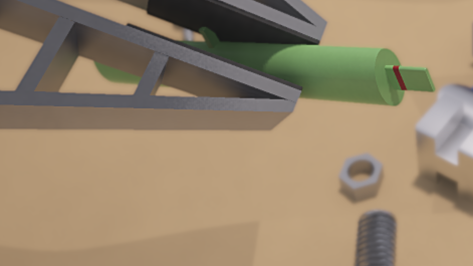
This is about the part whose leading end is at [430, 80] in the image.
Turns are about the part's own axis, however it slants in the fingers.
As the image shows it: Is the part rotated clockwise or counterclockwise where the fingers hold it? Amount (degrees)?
24° clockwise
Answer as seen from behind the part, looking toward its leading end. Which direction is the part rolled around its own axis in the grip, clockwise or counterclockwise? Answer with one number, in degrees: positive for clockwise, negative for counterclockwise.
-24
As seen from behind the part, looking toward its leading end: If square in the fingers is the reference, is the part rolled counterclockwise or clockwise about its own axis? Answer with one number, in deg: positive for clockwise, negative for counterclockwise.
-24
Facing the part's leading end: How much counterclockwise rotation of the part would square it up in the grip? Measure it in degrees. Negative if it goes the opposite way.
24
